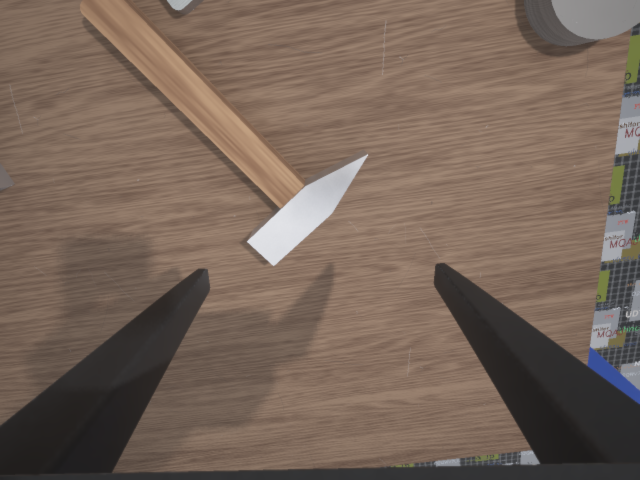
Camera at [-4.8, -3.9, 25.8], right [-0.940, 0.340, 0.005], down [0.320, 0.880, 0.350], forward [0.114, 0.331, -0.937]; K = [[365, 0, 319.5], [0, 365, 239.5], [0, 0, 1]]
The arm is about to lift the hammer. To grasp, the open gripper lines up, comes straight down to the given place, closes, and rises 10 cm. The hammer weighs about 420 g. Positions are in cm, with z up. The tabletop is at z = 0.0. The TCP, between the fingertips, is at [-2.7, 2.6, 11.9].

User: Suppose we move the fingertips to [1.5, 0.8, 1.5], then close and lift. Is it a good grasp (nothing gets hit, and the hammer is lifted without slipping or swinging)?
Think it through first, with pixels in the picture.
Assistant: Open fingertips: [184, 206] and [323, 203]
Their height above the table: 1.5 cm
Way in: a finger hits the hammer at [323, 201].
Answer: No

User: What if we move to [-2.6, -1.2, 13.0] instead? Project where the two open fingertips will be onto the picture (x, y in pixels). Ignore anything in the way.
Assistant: [152, 202] and [417, 196]

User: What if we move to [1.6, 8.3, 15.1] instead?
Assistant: [153, 464] and [388, 459]

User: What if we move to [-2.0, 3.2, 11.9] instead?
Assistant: [201, 296] and [422, 291]

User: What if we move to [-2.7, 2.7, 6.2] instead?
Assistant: [237, 235] and [405, 231]

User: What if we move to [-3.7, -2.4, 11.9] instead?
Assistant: [173, 156] and [428, 150]

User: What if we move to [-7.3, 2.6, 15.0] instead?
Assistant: [310, 277] and [600, 271]

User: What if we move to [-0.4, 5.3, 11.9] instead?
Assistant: [190, 344] and [400, 339]

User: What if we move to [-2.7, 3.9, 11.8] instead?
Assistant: [224, 302] and [442, 298]
